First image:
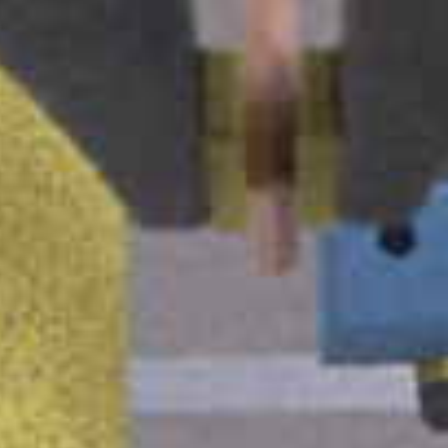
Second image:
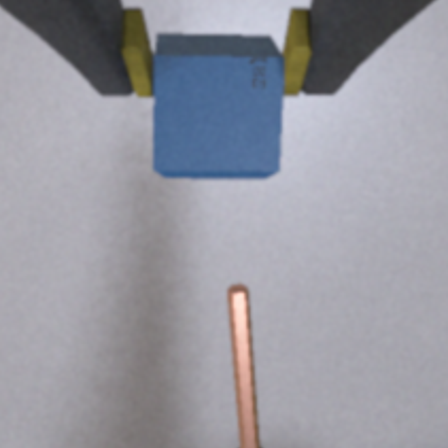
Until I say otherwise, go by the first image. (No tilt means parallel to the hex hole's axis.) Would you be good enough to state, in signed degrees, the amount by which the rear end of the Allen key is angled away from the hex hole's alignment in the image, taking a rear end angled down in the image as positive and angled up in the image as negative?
+6°
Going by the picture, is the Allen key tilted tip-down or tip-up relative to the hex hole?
tip-up
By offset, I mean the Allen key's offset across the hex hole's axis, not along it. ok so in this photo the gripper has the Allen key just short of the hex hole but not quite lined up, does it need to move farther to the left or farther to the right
farther to the right
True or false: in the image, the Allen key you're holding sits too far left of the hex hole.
True
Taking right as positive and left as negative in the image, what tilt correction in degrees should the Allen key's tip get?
-2°
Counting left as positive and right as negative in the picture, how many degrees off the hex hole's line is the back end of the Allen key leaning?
2°
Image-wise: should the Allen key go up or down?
Up
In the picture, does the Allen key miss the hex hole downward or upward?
It misses downward in the picture.
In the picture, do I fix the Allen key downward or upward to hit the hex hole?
Fix it upward in the picture.
